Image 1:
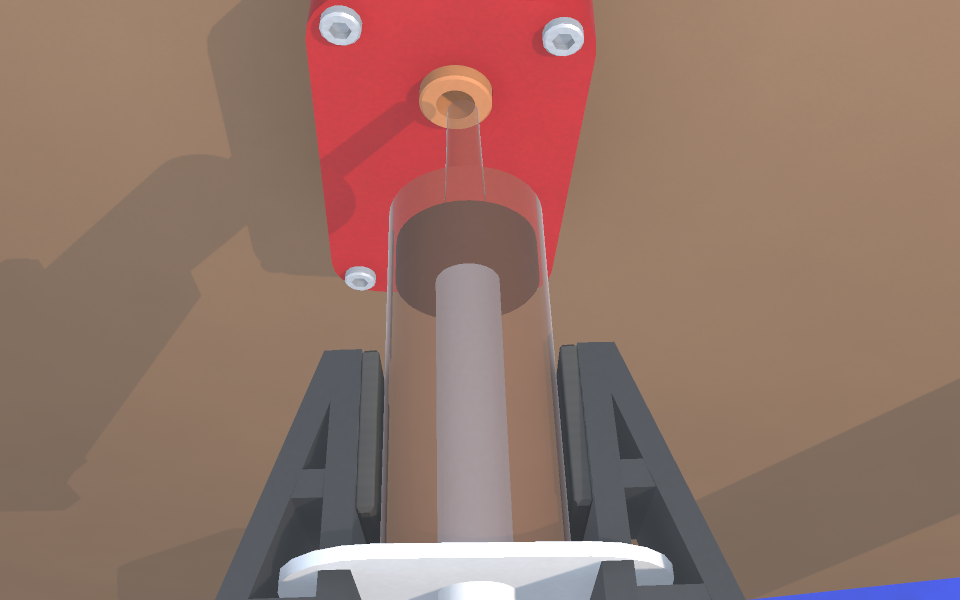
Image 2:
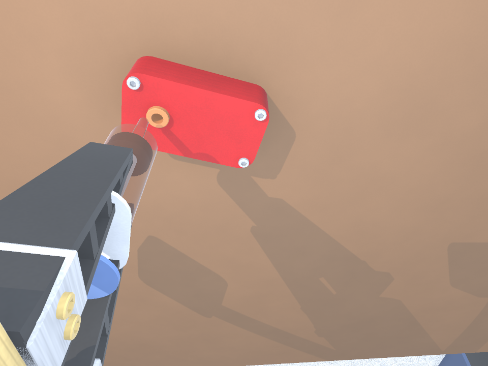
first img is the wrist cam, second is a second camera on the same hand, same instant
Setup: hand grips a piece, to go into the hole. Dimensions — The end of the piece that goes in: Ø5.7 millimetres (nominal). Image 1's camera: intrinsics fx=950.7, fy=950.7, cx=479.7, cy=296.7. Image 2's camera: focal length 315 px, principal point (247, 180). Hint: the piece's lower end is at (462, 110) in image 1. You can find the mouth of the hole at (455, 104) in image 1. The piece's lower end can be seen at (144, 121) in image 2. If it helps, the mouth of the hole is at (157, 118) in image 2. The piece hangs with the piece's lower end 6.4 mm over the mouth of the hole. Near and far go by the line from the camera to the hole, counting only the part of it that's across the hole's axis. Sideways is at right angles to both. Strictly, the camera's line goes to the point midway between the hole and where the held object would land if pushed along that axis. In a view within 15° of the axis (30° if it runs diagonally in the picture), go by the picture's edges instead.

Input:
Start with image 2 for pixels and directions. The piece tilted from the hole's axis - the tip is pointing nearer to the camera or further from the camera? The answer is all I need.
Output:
Further

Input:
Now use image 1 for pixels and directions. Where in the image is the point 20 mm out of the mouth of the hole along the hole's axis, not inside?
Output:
(452, 203)

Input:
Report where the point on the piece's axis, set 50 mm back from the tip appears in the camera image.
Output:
(471, 414)

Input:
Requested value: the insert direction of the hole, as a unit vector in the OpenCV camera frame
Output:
[0.01, -0.82, 0.57]

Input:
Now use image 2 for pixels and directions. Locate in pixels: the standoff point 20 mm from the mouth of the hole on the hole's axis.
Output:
(148, 141)

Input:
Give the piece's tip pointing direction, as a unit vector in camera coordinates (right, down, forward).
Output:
[-0.02, -0.65, 0.76]

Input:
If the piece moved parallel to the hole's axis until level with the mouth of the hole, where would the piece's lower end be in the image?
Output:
(147, 114)

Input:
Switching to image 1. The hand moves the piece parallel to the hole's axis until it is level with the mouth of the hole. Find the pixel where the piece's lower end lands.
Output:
(463, 80)
